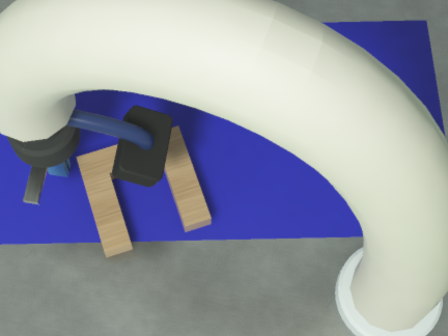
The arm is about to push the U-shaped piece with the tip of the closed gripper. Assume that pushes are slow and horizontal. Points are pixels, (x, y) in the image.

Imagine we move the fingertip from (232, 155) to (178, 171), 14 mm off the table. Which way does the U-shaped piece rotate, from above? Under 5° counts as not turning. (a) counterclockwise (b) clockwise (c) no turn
c
